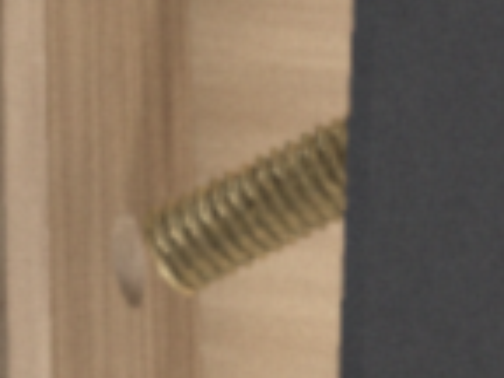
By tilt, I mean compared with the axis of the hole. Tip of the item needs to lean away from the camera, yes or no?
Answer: No
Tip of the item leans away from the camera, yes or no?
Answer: Yes
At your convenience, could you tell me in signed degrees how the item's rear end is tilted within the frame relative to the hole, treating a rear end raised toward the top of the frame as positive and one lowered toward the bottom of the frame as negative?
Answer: +20°
